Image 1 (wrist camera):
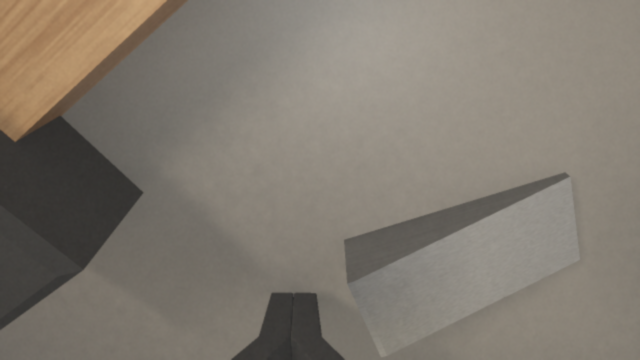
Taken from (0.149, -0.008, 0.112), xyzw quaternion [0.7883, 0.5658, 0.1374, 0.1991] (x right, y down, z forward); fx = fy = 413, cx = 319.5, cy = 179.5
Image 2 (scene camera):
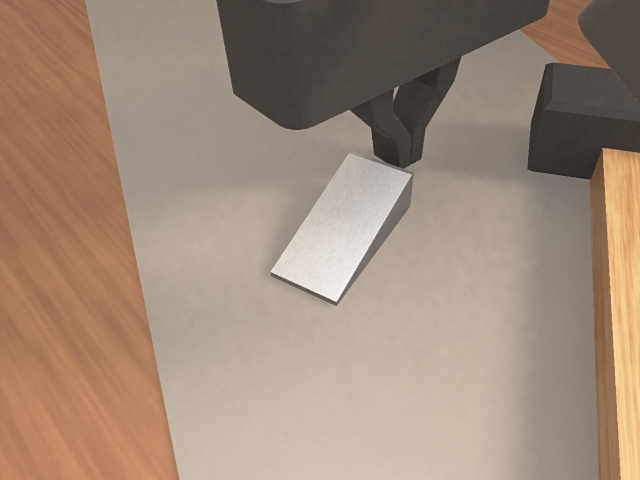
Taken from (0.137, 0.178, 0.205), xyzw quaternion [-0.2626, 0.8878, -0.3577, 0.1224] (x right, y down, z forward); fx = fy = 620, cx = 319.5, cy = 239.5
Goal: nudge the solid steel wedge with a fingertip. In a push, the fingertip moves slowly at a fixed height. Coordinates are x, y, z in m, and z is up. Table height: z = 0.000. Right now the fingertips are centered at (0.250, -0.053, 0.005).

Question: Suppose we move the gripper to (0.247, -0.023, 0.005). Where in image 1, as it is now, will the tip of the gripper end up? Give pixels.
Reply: (374, 285)

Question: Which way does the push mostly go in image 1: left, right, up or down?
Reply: right

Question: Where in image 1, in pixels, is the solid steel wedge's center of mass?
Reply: (439, 268)

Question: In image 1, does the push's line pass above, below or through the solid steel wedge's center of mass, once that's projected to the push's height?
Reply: Through it

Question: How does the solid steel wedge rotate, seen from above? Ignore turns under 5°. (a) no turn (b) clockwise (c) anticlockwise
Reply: a

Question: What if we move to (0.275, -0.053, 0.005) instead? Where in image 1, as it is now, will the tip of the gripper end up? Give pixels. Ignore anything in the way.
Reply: (317, 357)
